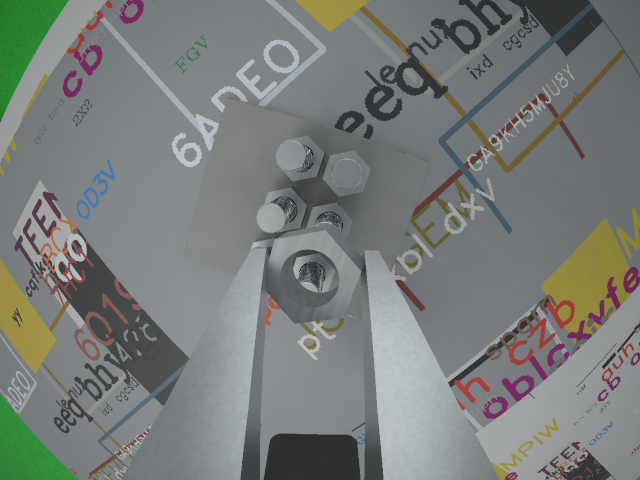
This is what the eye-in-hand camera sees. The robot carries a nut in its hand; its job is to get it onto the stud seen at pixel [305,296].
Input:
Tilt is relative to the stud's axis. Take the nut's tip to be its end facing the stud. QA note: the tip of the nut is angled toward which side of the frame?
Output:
Right
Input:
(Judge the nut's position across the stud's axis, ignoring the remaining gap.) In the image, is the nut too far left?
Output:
No
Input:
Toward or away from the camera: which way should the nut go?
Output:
Away from the camera
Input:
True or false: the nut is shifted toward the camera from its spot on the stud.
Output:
True
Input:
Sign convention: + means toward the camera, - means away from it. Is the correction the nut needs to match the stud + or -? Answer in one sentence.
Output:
The correction is -.
